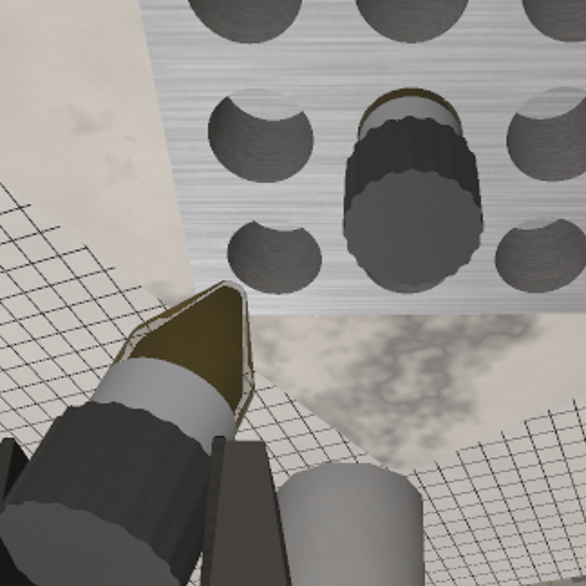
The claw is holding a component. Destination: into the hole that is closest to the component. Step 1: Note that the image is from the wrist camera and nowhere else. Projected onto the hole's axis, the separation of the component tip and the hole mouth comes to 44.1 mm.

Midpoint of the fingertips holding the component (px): (129, 467)

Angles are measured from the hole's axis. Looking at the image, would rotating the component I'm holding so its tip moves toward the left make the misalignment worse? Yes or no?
No

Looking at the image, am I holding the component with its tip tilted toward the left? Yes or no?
No
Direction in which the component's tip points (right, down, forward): [0.24, -0.75, 0.61]
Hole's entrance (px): (260, 137)
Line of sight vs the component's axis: 46 deg

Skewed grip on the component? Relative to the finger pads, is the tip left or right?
Right
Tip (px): (231, 292)
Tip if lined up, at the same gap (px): (235, 317)

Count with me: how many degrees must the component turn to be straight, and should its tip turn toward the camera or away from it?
4 degrees, away from the camera.

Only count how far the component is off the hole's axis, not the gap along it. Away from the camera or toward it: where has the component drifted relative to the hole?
Toward it

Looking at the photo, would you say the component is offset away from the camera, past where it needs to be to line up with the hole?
No

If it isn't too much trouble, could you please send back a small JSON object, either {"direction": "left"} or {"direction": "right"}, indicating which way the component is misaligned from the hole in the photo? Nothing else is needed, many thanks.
{"direction": "left"}

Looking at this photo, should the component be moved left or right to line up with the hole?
It should be moved right.
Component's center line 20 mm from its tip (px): (175, 398)
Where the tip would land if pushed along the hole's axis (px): (257, 113)
